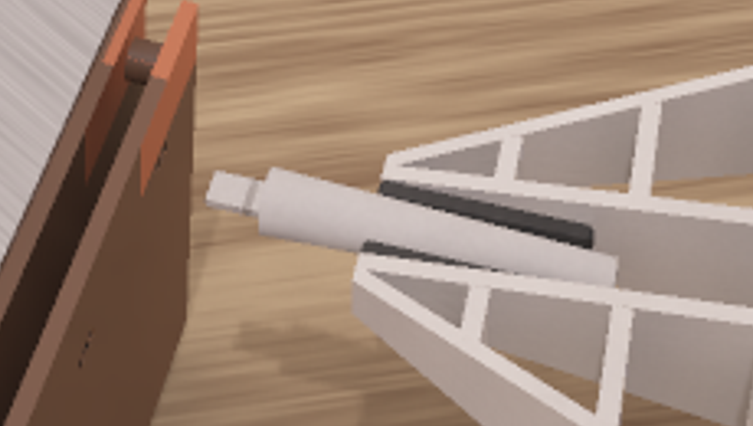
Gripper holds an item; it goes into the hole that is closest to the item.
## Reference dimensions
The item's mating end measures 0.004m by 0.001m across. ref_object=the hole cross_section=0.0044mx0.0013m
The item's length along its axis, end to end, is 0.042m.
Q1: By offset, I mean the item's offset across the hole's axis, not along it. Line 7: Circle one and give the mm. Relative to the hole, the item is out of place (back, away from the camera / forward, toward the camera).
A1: Forward, toward the camera, 8 mm
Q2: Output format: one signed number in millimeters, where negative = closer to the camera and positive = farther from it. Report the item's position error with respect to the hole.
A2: -8
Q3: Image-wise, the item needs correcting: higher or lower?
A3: Higher
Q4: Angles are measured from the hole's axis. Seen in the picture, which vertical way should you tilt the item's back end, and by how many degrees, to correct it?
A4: Down, 3°
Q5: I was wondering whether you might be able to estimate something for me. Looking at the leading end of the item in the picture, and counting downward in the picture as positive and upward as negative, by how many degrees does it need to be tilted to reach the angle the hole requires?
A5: -3°
